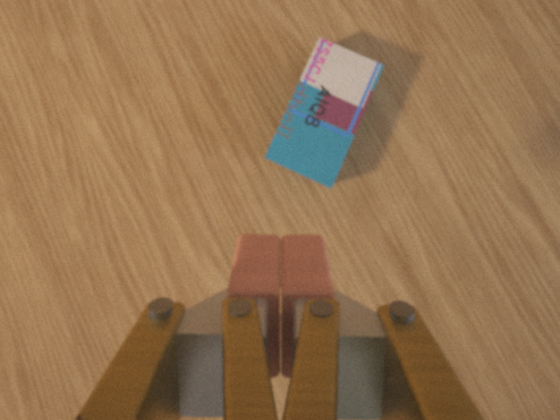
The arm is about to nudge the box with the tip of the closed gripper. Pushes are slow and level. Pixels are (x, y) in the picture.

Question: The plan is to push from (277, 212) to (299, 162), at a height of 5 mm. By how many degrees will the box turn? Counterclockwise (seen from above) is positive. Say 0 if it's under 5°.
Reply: 0
